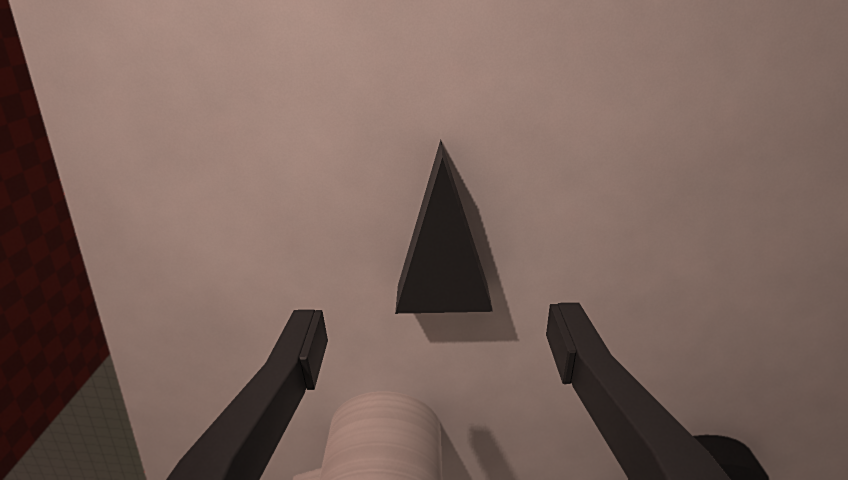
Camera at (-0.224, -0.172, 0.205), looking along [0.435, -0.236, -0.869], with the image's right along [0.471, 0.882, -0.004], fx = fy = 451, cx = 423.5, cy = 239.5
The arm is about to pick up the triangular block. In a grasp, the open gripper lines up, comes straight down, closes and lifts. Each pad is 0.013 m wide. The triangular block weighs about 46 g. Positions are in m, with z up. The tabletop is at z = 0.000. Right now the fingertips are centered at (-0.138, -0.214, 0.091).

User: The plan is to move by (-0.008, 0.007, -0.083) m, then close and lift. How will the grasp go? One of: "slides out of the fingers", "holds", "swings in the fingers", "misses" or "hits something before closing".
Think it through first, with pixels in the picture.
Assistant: Open fingertips: (363, 193) and (515, 188)
Their height above the table: 0.008 m
Way in: clear.
The fingers overlap it by 0.017 m from their tips.
Width at the pads: 0.016 m
Once gripped, the pads press on it about 15° from head-on.
Weight: about 46 g
Center of mass: (442, 253), 0.032 m horizontally from the middle of where it's gripped
The pads can hold that.
Answer: holds
